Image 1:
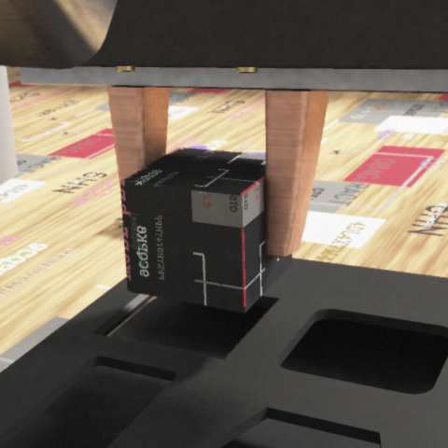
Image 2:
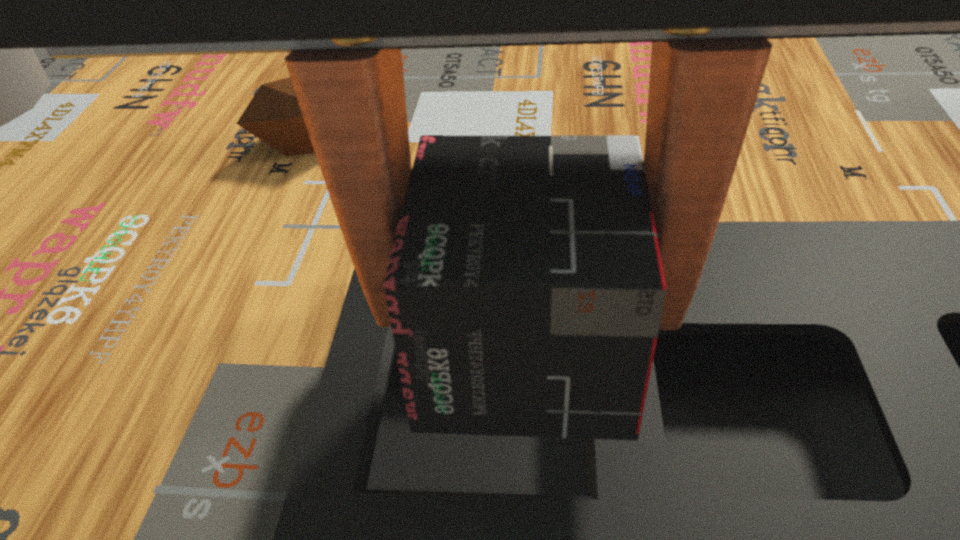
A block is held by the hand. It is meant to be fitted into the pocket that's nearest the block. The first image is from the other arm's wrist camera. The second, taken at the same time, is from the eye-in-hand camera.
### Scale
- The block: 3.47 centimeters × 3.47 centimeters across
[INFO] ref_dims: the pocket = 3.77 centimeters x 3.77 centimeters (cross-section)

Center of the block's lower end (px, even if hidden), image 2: (525, 352)
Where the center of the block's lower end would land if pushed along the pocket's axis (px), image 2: (526, 399)
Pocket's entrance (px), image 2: (481, 396)
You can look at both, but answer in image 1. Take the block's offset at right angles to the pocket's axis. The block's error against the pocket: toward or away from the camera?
Toward
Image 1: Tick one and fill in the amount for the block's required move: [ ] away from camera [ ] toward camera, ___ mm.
Away from camera, 4.4 mm
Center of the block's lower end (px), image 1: (211, 278)
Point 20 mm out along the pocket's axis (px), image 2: (474, 322)
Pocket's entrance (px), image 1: (187, 315)
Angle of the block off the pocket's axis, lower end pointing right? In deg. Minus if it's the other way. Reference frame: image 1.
-0.9
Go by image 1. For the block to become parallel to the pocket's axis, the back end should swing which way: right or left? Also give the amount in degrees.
Left, 0.9°
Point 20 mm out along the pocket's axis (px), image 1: (183, 251)
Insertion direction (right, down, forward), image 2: [0.06, 0.74, 0.67]
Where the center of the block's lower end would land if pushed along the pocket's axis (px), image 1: (213, 321)
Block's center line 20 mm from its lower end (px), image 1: (208, 211)
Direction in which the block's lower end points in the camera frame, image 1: [0.08, 0.95, 0.30]
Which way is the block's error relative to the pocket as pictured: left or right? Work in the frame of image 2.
Right
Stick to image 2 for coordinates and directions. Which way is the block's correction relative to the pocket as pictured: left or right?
Left
